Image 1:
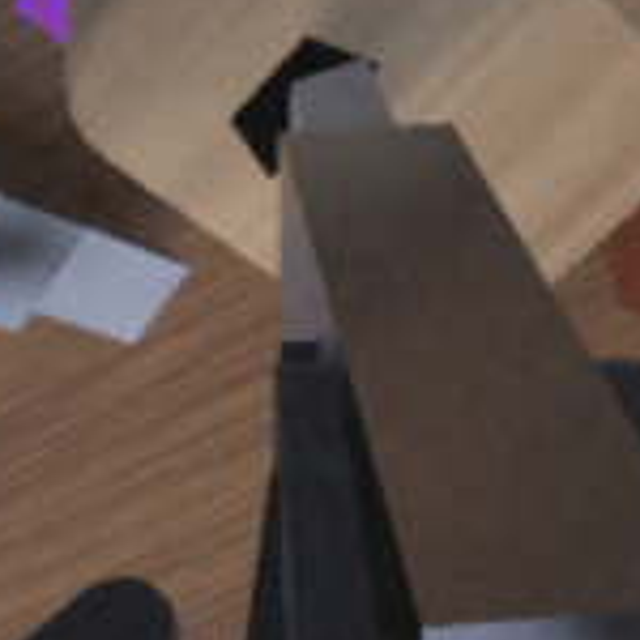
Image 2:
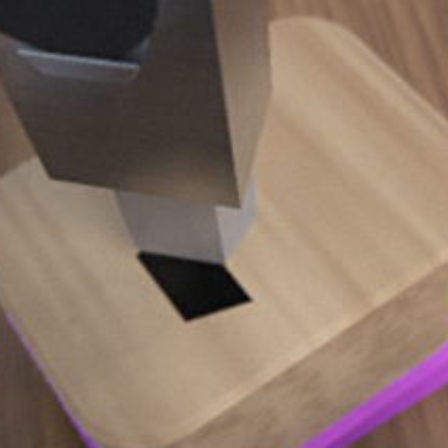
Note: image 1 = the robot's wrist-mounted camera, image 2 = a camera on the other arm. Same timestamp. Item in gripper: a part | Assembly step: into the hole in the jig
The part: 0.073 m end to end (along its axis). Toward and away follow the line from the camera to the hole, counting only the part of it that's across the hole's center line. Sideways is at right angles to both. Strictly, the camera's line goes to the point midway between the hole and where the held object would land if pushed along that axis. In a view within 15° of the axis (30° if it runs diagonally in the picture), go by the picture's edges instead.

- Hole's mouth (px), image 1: (296, 101)
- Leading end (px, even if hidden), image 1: (325, 129)
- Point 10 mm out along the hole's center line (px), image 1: (311, 138)
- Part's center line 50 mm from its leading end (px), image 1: (442, 447)
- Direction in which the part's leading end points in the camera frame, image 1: [-0.08, -0.51, 0.86]
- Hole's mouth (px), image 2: (187, 271)
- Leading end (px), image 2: (188, 233)
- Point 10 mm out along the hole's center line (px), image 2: (175, 231)
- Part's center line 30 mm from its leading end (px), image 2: (146, 72)
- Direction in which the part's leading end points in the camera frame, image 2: [0.07, 0.39, 0.92]
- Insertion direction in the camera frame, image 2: [0.10, 0.42, 0.90]
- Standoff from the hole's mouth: 6.5 mm
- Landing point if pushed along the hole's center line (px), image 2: (196, 258)
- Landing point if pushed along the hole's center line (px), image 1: (314, 105)

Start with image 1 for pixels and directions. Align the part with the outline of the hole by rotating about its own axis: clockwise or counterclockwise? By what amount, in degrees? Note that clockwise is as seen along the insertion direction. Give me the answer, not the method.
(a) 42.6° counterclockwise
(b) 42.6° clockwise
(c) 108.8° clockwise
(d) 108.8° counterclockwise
b

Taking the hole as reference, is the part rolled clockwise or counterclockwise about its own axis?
Counterclockwise

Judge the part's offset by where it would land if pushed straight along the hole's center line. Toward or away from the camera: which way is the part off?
Away from the camera

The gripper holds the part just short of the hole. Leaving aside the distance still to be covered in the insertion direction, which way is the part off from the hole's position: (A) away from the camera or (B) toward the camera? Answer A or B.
A

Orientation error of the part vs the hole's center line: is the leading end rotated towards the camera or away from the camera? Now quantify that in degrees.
Towards, 1.0°

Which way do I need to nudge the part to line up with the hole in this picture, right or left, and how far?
Left, 1.7 mm

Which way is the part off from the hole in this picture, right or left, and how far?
Right, 1.7 mm

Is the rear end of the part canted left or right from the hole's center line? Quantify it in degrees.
Left, 2.0°

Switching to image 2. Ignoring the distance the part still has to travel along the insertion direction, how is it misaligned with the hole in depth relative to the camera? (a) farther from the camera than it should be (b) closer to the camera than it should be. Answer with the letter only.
a

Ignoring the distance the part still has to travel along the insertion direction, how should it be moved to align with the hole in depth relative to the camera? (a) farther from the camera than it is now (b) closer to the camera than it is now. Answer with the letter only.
b
